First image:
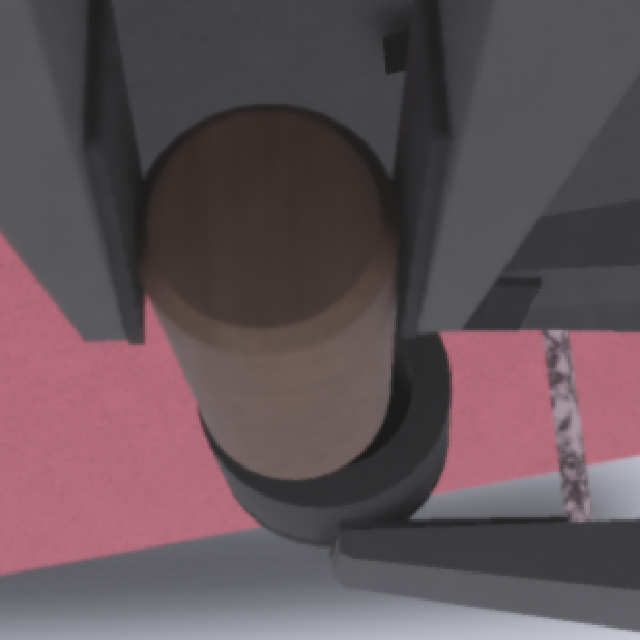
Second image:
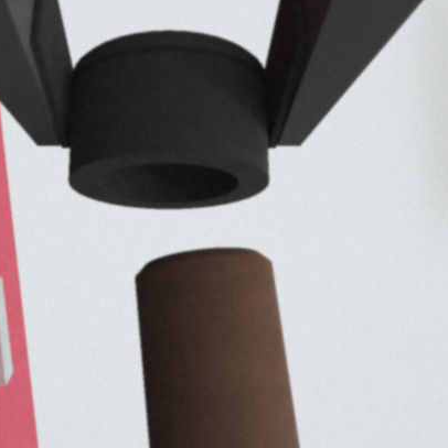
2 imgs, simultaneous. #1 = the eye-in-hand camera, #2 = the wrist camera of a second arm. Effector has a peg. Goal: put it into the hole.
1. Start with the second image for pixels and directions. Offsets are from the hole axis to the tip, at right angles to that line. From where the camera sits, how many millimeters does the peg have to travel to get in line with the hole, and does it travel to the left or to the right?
6.4 mm, to the left
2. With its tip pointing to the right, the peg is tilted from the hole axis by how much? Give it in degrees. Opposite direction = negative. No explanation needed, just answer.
-6
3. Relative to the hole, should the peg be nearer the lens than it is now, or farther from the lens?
Nearer
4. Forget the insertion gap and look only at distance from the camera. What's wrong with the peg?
Too far from the camera.
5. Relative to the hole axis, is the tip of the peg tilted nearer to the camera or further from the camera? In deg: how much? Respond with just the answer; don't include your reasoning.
Further, 2°
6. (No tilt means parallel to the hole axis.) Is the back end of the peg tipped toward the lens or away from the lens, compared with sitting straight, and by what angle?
Toward the lens, 2°
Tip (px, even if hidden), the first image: (294, 389)
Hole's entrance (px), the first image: (322, 384)
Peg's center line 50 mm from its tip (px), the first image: (270, 256)
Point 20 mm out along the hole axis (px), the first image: (312, 330)
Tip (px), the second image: (202, 261)
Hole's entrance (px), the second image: (168, 184)
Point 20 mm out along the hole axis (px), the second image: (168, 286)
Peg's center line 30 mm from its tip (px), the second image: (221, 423)
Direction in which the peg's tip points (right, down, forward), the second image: [-0.10, -0.94, 0.32]
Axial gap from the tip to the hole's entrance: 14.7 mm
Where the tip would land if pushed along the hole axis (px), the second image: (201, 189)
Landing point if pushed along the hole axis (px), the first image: (303, 425)
